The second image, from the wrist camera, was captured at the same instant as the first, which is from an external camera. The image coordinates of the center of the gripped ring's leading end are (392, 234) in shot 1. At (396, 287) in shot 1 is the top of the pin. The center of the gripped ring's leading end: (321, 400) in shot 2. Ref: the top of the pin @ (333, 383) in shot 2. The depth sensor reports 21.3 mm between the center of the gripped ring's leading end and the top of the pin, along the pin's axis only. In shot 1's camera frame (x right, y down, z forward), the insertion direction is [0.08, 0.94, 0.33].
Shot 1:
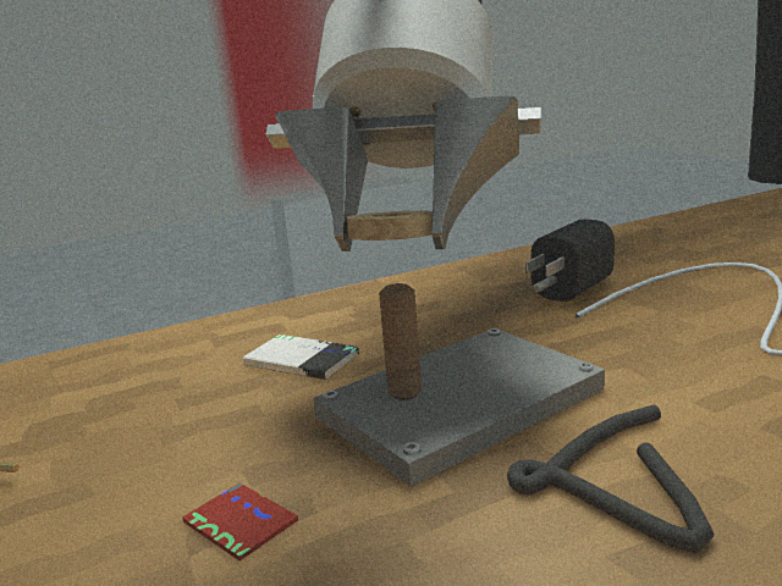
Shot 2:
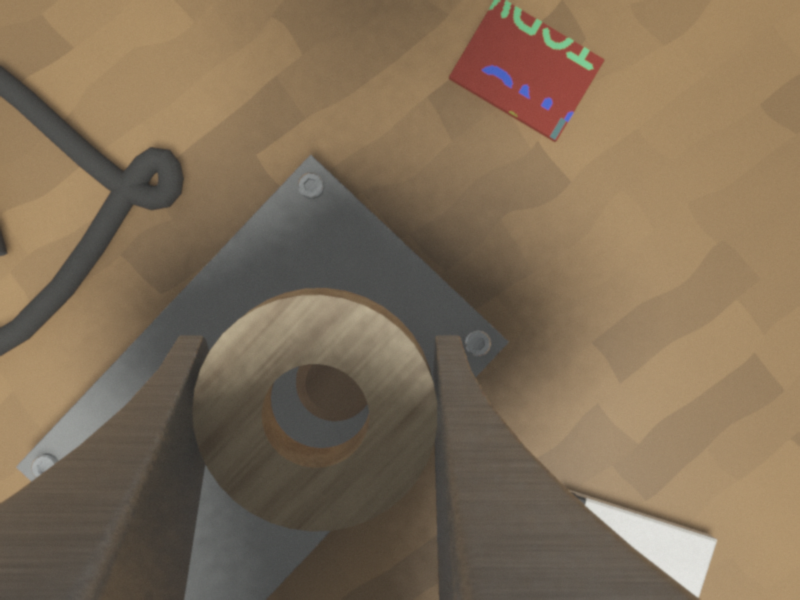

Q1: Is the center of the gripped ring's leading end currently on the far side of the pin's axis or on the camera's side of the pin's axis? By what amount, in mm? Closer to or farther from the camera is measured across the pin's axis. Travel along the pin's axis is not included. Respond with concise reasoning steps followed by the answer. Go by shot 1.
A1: Leading end at (392, 234), pin at (396, 287)
Gap along the axis ≈ 21.3 mm
Pushed straight on, it lands at (396, 287)
Its miss has a component of 0.1 px towards the camera
Scale that way ≈ 0.82 px/mm
Offset = 0.1 / 0.82 = 0.1 mm
So: camera's side, 0.1 mm

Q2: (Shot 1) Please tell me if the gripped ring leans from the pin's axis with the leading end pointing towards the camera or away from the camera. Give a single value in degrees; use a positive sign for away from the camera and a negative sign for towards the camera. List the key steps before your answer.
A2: If it were straight, the gripped ring would be seen about 76° from end-on
It's seen about 84° from end-on
Its back end leans 84 - 76 = 8° away from the camera, so its leading end points towards the camera
So: -8
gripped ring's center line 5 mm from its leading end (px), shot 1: (391, 221)
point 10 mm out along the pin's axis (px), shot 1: (394, 263)
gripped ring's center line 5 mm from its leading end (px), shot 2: (317, 410)
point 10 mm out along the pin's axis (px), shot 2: (328, 391)
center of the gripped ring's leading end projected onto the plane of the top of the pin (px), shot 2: (333, 382)
